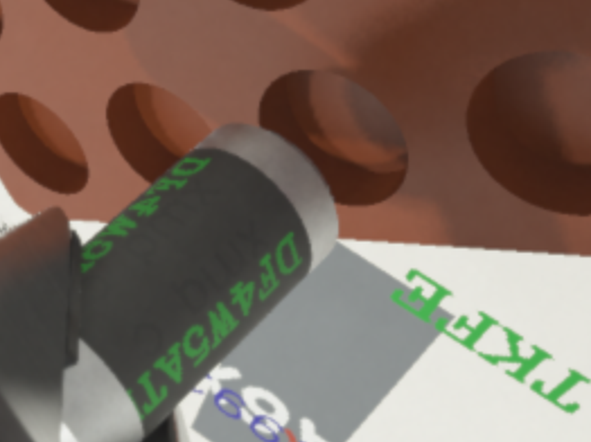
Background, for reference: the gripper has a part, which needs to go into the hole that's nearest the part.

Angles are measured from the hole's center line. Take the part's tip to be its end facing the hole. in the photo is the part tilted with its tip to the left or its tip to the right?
right
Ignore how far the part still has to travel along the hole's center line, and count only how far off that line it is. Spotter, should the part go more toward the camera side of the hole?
No
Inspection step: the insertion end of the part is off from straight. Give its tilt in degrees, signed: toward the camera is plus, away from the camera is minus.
5°
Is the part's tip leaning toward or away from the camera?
It's leaning toward the camera.
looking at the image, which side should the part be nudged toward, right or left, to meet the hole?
right
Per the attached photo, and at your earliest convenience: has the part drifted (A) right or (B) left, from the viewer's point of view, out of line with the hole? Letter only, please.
B
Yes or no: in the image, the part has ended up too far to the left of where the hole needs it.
Yes
